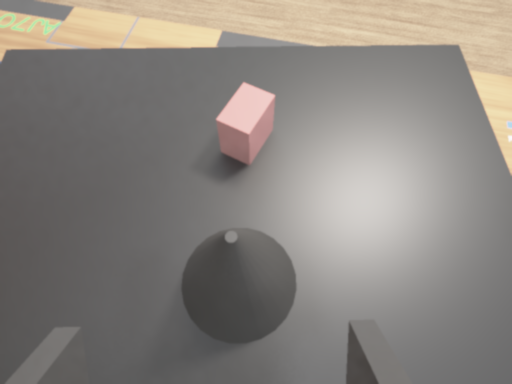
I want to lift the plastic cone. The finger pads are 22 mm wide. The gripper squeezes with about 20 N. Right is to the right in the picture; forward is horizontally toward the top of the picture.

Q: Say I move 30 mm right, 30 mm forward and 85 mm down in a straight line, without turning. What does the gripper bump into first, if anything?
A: The plastic cone
